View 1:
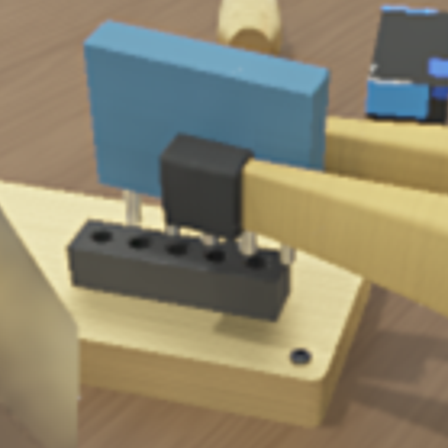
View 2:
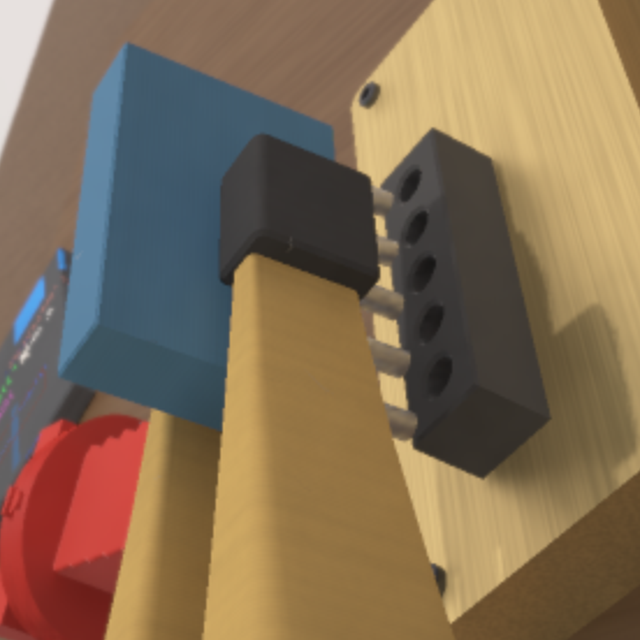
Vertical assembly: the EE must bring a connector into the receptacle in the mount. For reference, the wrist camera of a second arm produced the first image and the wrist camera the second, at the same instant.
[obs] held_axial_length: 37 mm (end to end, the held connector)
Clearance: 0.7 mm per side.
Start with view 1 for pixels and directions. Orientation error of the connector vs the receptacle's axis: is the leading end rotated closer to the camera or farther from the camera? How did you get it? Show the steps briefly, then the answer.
If it were straight, the connector would be seen about 58° from end-on
It's seen about 54° from end-on
Its back end leans 58 - 54 = 4° closer to the camera, so its leading end points farther from the camera
Final answer: farther
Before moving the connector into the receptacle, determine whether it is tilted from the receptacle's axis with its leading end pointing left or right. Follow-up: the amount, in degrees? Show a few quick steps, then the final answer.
Leading end at (210, 239)
30 mm back along its center line: (207, 94)
If it were straight, that would be at (203, 88)
The difference has a component of 2.6 px right
At about 5.79 px/mm, that's 2.6 / 5.79 = 0.4 mm
Its back end leans asin(0.4 / 30) = 1° that way, so its leading end points left
Final answer: left, 1°
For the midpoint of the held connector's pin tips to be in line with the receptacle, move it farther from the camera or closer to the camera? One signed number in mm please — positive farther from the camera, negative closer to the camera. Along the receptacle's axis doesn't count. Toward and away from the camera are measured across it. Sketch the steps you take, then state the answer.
View 1: leading end at (210, 239), receptacle at (178, 247)
View 2: leading end at (396, 307), receptacle at (421, 272)
Let g be the gap along the axis, d the offset away from view 1's camera, and s the offset to the right in view 1
s ≈ 6.2 mm
In view 1 it looks 1.3 mm out along the axis: 0.85 g + 0.53 d - 0.01 s = 1.3
In view 2 it looks 4.7 mm across the axis (down is positive): -0.97 d + 0.26 s = 4.7
Solving: g = 3.6 mm, d = -3.2 mm
Final answer: 3.2
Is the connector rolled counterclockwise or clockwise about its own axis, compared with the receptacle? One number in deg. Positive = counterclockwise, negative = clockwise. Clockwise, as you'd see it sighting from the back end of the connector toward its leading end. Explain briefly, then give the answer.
Across its leading end, its midline runs from (127, 218) to (295, 261)
Matched to the receptacle, that would run from (124, 222) to (297, 257)
So it's rolled about 4° clockwise
Final answer: -4
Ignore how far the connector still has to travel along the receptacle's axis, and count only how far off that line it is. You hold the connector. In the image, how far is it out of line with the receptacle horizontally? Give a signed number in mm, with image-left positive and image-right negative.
-6.2 mm
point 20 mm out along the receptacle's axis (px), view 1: (172, 153)
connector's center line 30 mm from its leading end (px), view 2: (154, 217)
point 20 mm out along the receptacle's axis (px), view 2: (276, 201)
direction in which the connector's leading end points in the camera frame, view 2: [0.89, 0.36, 0.29]
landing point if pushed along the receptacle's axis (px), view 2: (422, 319)
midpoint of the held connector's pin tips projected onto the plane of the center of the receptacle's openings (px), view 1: (211, 255)
